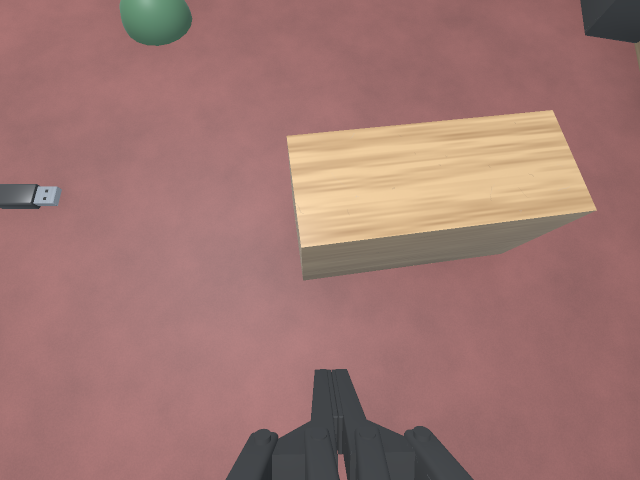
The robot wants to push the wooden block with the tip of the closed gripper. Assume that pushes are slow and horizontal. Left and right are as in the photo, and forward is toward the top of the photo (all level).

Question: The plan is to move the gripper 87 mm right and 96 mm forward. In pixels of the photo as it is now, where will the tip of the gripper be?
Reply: [497, 178]

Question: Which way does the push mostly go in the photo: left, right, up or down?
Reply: up

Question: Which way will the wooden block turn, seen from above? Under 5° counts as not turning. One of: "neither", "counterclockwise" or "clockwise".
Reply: counterclockwise

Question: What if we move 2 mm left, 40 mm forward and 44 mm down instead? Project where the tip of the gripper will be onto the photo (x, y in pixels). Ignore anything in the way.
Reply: [321, 298]

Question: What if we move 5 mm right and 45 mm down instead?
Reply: [333, 373]

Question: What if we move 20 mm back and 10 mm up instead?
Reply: [333, 446]

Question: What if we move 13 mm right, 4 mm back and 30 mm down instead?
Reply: [351, 385]

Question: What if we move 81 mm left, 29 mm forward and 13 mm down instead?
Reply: [154, 314]

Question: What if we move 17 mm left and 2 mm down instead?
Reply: [290, 384]
